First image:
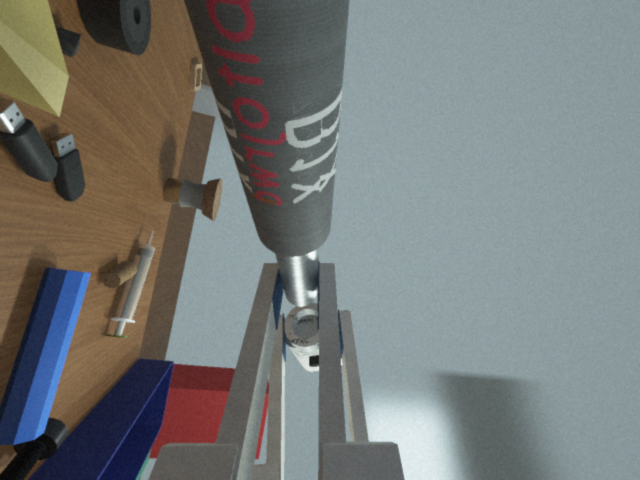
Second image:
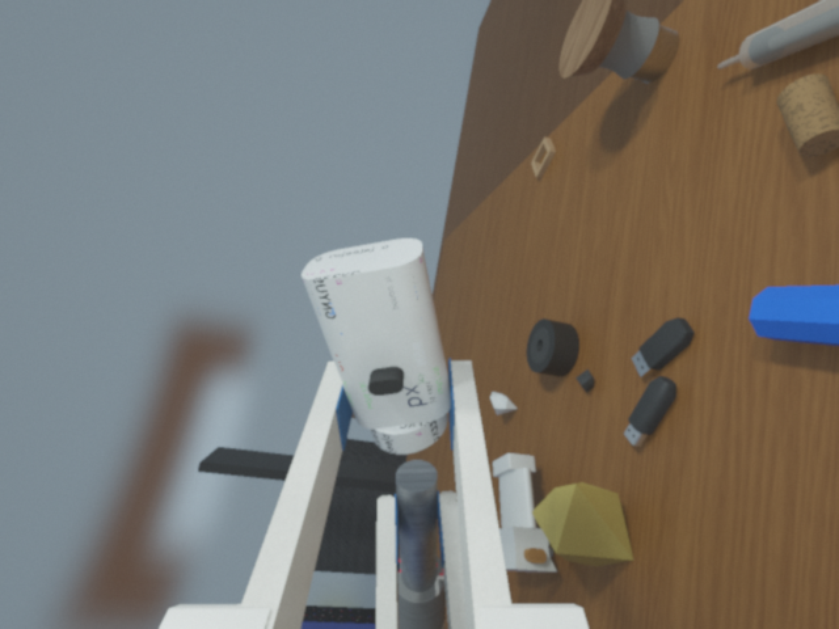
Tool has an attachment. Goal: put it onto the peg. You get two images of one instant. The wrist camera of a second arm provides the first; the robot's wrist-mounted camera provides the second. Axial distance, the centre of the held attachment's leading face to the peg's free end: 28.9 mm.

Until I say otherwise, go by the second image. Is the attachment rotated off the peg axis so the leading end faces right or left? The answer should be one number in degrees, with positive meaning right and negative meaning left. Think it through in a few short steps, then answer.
Leading end at (409, 422)
50 mm back along its center line: (369, 281)
If it were straight, that would be at (403, 268)
The difference has a component of 33.9 px left
At about 3.89 px/mm, that's 33.9 / 3.89 = 8.7 mm
Its rear end leans asin(8.7 / 50) = 10° that way, so its leading end points right
Final answer: 10
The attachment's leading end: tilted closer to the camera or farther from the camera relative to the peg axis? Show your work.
If it were straight, the attachment would be seen about 52° from end-on
It's seen about 45° from end-on
Its rear end leans 52 - 45 = 7° closer to the camera, so its leading end points farther from the camera
Final answer: Farther
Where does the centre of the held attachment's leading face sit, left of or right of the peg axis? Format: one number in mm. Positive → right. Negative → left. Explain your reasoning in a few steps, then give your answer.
Leading end at (409, 422), peg at (416, 475)
Gap along the axis ≈ 28.9 mm
Pushed straight on, it lands at (411, 491)
Its miss has a component of 5.4 px left
Scale that way ≈ 2.85 px/mm
Offset = 5.4 / 2.85 = 1.9 mm
Final answer: -1.9
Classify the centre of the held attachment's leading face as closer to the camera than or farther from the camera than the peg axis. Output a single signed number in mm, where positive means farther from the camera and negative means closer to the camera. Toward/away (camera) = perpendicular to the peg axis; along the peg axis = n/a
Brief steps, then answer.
The second image: leading end at (409, 422), peg at (416, 475)
The first image: leading end at (306, 323), peg at (301, 290)
Let g be the gap along the axis, d the offset away from the second image's camera, and s the offset to the right in the second image
s ≈ -1.9 mm
In the second image it looks 15.3 mm out along the axis: 0.7 g + 0.71 d + 0.01 s = 15.3
In the first image it looks 17.3 mm out along the axis: 0.37 g - 0.92 d - 0.11 s = 17.3
Solving: g = 28.9 mm, d = -6.9 mm
Final answer: -6.9
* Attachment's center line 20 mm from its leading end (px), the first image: (313, 336)
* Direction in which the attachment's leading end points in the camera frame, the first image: [-0.15, -0.61, -0.78]
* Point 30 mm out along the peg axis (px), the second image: (414, 405)
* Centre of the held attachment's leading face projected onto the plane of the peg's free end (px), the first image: (305, 305)
